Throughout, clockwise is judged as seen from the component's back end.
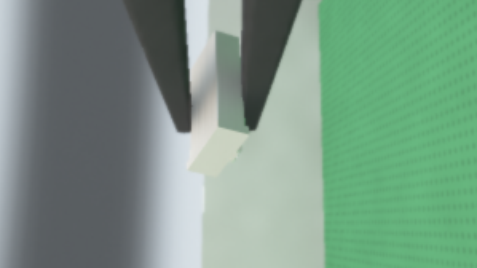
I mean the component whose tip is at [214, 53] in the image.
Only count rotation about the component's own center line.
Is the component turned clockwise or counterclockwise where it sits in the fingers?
Clockwise

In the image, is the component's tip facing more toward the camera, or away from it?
Away

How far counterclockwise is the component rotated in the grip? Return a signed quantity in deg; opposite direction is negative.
-25
